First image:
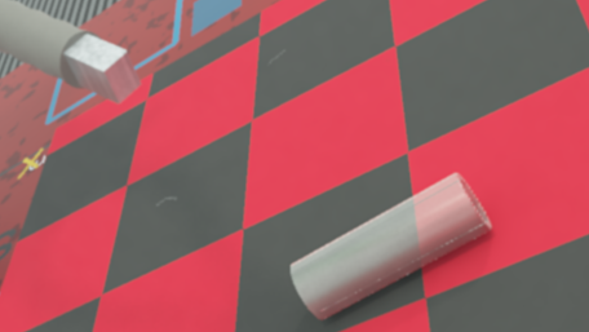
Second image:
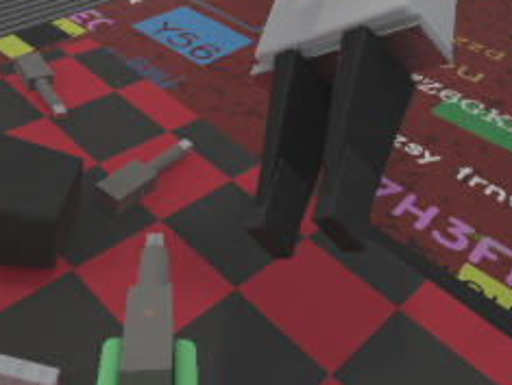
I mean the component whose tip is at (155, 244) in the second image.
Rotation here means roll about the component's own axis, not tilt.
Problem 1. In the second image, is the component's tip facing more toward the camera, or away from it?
away
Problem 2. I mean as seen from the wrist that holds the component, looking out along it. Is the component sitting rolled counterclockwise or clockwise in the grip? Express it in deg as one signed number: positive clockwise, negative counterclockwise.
-3
